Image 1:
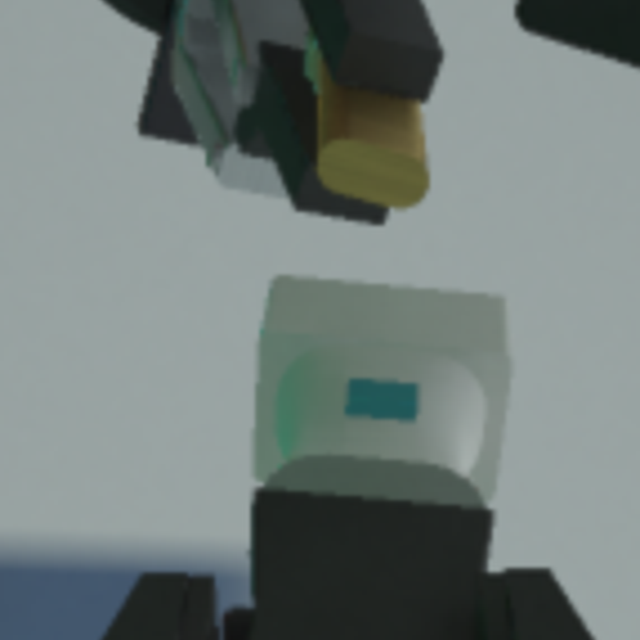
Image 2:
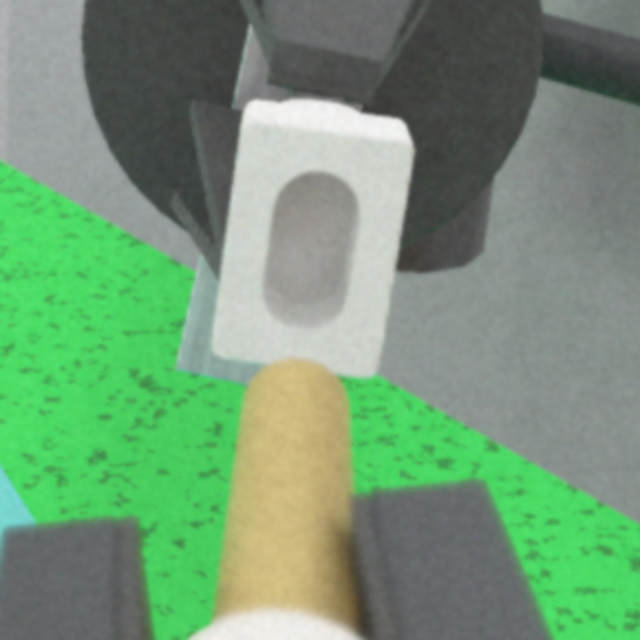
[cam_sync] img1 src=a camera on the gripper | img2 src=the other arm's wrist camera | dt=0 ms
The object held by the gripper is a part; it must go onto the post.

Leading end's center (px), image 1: [384, 358]
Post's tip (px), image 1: [373, 174]
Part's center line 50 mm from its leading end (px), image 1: [363, 637]
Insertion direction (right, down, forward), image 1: [-0.02, -0.54, 0.84]
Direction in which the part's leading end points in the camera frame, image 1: [0.03, -0.55, 0.83]
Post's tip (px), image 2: [299, 458]
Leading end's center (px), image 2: [310, 251]
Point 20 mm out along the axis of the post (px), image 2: [304, 366]
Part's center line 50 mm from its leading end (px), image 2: [307, 166]
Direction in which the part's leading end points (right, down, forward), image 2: [-0.07, 0.27, -0.96]
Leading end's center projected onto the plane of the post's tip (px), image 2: [299, 454]
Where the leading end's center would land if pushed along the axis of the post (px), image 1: [375, 174]
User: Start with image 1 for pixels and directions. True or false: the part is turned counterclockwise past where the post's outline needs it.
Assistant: True
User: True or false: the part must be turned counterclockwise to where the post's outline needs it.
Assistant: False
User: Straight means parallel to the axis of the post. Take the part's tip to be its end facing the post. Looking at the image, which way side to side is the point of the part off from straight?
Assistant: Right
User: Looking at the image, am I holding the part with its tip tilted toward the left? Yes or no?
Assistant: No
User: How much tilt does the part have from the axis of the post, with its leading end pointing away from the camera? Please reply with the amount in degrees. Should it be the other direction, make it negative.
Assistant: 0
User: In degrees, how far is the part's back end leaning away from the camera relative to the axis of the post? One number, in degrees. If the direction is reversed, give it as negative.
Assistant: 0
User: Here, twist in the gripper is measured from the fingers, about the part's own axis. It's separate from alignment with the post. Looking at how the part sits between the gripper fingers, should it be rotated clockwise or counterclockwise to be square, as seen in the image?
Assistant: Counterclockwise
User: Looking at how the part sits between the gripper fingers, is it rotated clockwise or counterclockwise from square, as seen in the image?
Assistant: Clockwise
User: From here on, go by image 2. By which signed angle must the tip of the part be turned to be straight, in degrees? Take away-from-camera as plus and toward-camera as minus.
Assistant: +3°
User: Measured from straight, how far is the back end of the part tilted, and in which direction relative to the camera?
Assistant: 3°, away from the camera
